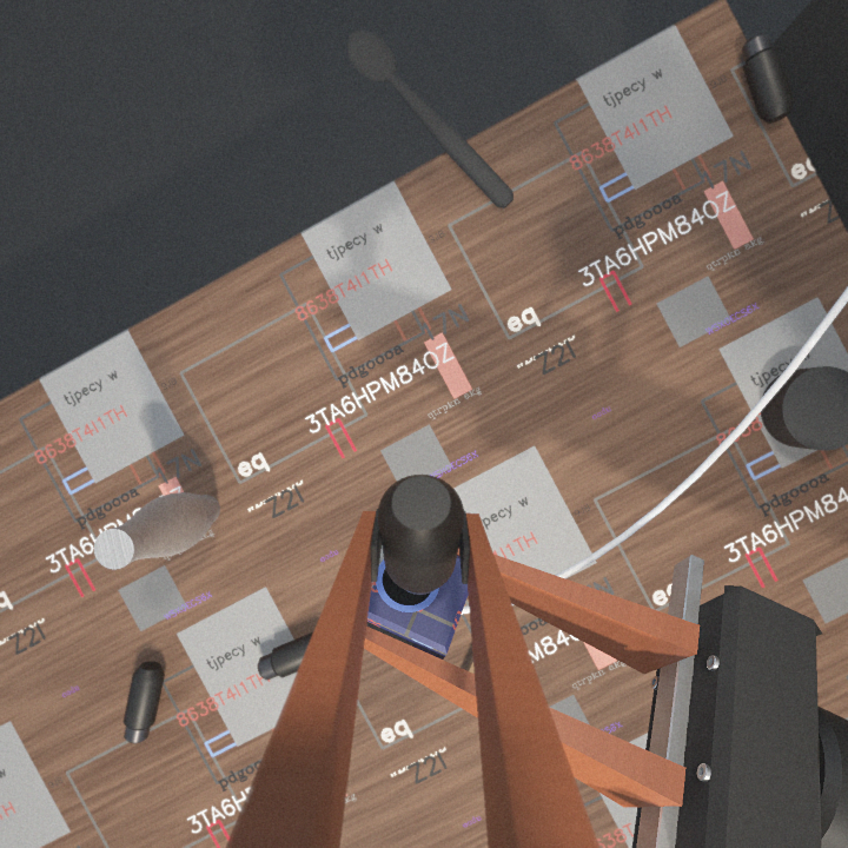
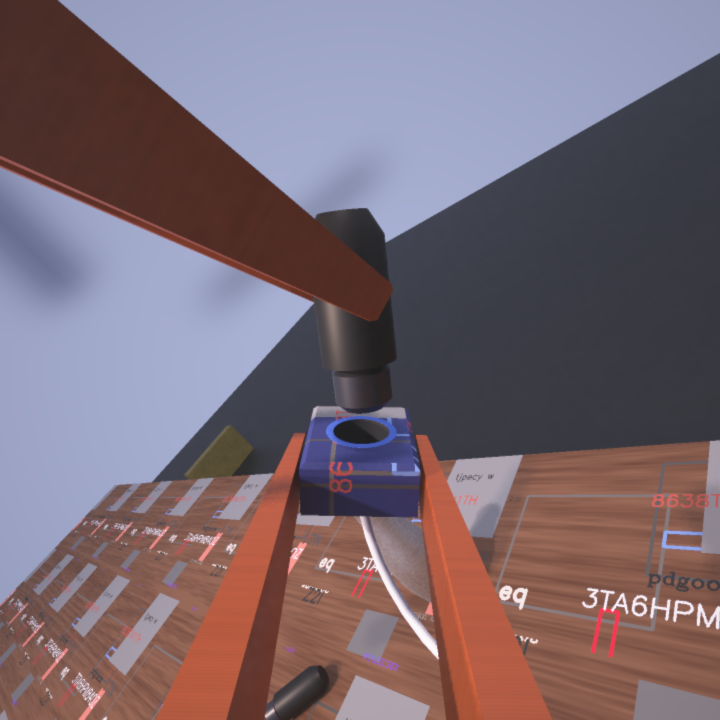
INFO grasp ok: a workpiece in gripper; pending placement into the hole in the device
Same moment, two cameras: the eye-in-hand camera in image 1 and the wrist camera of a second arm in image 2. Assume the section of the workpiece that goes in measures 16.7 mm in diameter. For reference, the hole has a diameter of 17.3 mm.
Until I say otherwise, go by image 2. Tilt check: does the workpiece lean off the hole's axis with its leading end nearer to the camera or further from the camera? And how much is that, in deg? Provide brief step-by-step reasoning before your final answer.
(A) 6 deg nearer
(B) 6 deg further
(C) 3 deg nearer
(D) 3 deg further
If it were straight, the workpiece would be seen about 66° from end-on
It's seen about 72° from end-on
Its back end leans 72 - 66 = 6° further from the camera, so its leading end points nearer to the camera
=> A
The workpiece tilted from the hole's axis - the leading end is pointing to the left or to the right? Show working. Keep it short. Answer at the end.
Leading end at (364, 407)
50 mm back along its center line: (344, 233)
If it were straight, that would be at (368, 232)
The difference has a component of 24.2 px to the left
At about 3.72 px/mm, that's 24.2 / 3.72 = 6.5 mm
Its back end leans asin(6.5 / 50) = 7° that way, so its leading end points to the right
=> right
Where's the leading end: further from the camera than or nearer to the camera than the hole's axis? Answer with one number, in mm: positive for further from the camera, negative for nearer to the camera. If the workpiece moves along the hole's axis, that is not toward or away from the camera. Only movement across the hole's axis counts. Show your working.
Image 2: leading end at (364, 407), hole at (361, 431)
Image 1: leading end at (419, 570), hole at (408, 580)
Let g be the gap along the axis, d the offset away from image 2's camera, and s the offset to the right in image 2
s ≈ 1.0 mm
In image 2 it looks 7.0 mm out along the axis: 0.9 g + 0.44 d = 7.0
In image 1 it looks 2.6 mm across the axis (right is positive): -1.0 d + 0.07 s = 2.6
Solving: g = 9.0 mm, d = -2.5 mm
=> -2.5
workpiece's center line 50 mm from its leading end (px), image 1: (421, 511)
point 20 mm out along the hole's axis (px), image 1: (416, 556)
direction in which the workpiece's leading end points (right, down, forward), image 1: [-0.01, 0.51, 0.86]
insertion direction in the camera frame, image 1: [-0.15, 0.57, 0.81]
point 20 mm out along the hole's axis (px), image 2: (362, 369)
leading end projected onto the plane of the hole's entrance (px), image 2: (364, 434)
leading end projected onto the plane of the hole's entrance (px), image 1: (415, 580)
